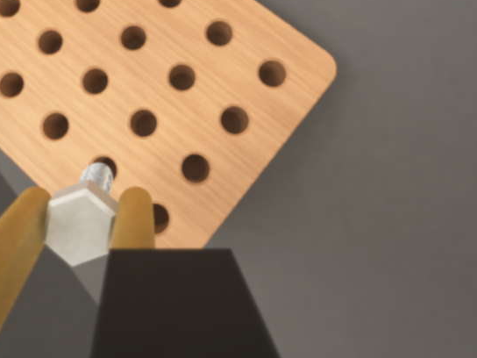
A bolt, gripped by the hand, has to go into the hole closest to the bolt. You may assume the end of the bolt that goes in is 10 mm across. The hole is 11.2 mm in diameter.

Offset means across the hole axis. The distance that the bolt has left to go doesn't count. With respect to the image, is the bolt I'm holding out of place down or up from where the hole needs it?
down
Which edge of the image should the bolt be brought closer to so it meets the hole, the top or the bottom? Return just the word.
top
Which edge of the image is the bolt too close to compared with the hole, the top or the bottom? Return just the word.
bottom
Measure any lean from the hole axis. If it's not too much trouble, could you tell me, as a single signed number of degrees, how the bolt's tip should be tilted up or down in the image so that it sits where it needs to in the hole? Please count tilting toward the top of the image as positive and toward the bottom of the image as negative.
-13.9°
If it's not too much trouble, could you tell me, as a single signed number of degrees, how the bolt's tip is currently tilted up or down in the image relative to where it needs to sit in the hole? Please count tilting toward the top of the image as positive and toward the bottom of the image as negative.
+13.9°
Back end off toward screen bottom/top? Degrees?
Toward screen bottom, 13.9°
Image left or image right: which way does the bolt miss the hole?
Image right
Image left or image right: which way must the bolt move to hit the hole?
Image left
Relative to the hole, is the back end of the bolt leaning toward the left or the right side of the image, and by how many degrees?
Toward the right side, 5.0 degrees
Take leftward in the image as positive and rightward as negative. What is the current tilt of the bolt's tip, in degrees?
5.0°
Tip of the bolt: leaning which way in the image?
Left
